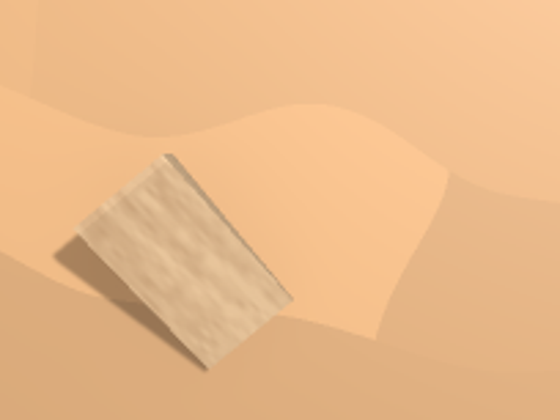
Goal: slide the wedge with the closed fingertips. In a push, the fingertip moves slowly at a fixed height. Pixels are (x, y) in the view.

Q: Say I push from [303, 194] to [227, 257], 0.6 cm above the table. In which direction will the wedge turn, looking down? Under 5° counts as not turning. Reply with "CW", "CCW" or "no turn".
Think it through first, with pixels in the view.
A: In the view, it goes mostly left.
The center of mass is at [173, 245].
The push's line passes below the center of mass.
Pushing left, below the center of mass, turns it clockwise.
Answer: CW
